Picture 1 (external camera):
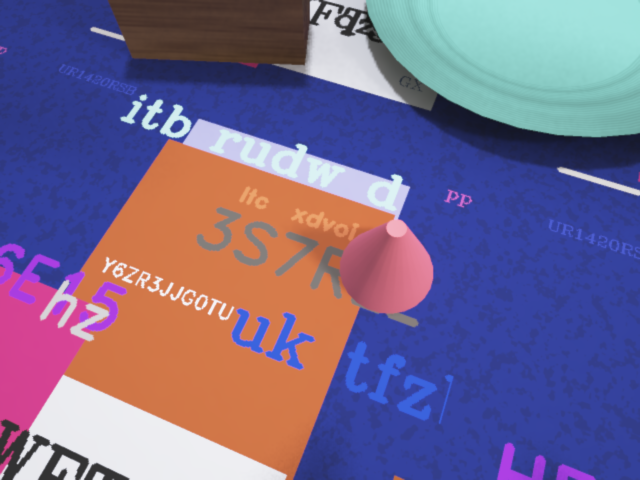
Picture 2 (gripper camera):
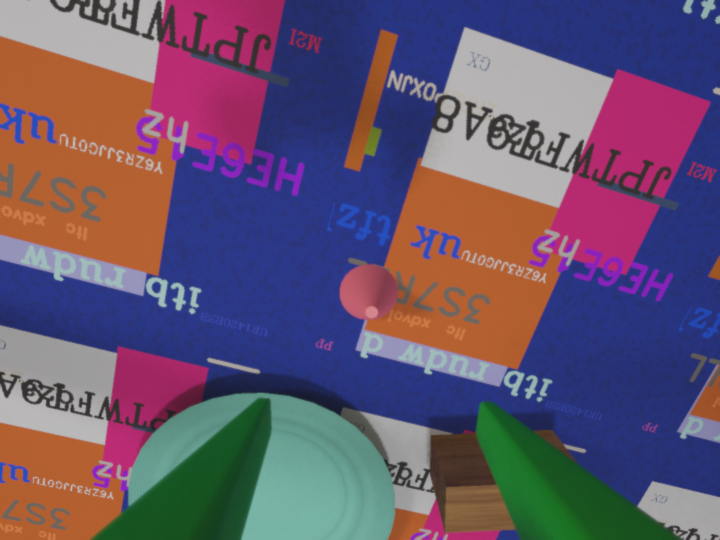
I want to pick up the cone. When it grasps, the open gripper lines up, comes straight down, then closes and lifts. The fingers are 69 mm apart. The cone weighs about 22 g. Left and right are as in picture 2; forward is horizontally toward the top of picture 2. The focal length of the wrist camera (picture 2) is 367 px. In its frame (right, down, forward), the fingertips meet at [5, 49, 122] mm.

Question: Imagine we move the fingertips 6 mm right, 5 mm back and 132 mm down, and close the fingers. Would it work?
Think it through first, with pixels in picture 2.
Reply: Open fingertips: [321, 297] and [422, 299]
Their height above the table: 24 mm
Way in: clear.
The fingers overlap it by 16 mm from their tips.
Width at the pads: 21 mm
Once gripped, the pads press on it about 25° from head-on.
Weight: about 22 g
Center of mass: [369, 298], 3 mm horizontally from the middle of where it's gripped
The pads can hold that.
Answer: Yes.

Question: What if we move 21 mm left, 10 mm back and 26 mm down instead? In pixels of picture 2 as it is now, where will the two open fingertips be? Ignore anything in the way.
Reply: [235, 395] and [405, 398]

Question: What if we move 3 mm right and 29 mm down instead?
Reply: [292, 369] and [460, 372]

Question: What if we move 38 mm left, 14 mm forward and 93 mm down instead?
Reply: [236, 288] and [358, 291]
